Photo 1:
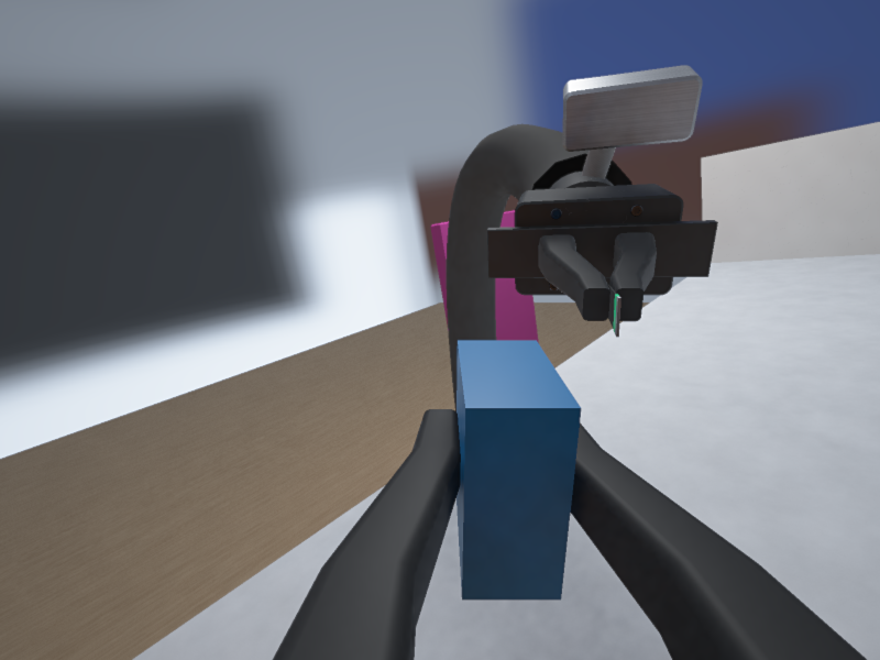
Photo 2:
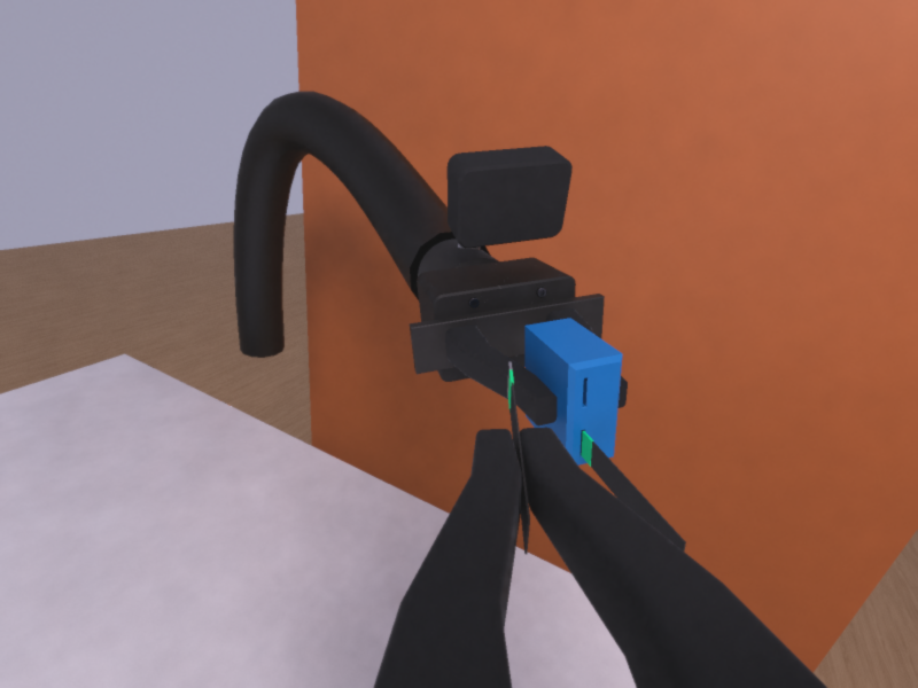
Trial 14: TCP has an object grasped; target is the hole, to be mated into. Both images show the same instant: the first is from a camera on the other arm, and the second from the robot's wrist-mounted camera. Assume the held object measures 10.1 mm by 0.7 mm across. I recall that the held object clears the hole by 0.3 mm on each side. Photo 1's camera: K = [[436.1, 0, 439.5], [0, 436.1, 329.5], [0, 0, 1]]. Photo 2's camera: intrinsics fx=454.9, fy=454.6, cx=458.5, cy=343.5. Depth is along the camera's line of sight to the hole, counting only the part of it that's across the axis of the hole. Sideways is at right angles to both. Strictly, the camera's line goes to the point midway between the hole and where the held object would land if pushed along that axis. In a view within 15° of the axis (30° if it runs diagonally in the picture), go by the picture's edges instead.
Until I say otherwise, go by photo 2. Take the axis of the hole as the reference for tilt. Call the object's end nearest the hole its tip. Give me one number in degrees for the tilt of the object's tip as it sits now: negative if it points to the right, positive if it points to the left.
-17°
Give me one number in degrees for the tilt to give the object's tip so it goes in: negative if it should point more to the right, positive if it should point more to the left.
+17°
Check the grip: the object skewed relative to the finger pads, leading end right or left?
Right
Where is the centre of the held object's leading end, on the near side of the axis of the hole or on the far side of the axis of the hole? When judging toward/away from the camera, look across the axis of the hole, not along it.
Near side
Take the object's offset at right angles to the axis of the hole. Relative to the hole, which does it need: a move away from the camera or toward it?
away
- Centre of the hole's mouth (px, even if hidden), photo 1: (510, 378)
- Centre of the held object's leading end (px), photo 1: (618, 317)
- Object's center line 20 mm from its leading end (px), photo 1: (612, 307)
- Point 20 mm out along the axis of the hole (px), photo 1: (500, 351)
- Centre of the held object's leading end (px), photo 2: (509, 376)
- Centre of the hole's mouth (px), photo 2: (585, 393)
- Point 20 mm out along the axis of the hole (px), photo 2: (621, 426)
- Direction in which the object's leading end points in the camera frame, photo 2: [0.03, -0.51, 0.86]
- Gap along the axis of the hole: 5.3 mm
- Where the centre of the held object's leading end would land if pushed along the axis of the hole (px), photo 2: (502, 368)
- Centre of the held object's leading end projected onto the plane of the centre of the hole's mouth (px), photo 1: (627, 323)
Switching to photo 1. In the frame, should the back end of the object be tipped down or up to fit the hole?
up
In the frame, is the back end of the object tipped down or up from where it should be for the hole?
down
